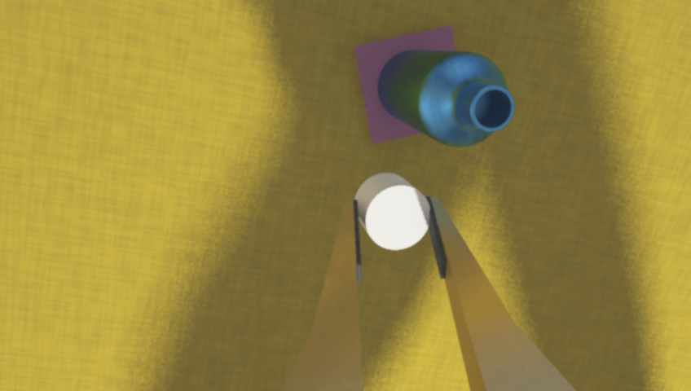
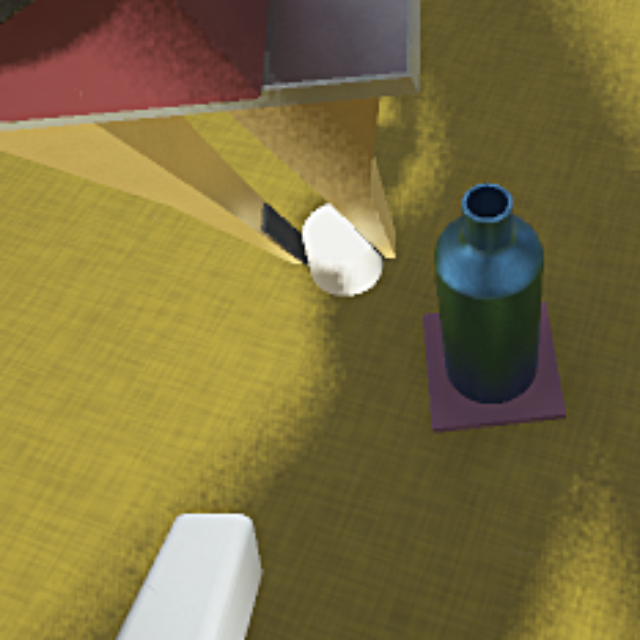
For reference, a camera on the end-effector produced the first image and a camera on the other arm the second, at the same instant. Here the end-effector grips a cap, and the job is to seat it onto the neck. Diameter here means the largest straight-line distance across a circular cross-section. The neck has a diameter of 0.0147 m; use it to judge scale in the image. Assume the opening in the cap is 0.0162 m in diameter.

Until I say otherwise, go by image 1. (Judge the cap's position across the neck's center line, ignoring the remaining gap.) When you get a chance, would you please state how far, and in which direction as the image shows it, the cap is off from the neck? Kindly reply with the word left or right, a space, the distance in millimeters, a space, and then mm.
left 35.1 mm
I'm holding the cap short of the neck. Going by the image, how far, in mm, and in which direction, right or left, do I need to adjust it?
35.1 mm, right
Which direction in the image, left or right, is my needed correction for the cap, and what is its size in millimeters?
Right, 35.1 mm
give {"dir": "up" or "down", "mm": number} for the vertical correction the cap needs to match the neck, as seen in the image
{"dir": "up", "mm": 27.9}
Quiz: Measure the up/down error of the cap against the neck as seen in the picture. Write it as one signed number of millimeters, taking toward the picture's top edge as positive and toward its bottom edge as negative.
-27.9 mm
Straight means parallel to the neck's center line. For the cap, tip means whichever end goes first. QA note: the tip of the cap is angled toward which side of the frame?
Left
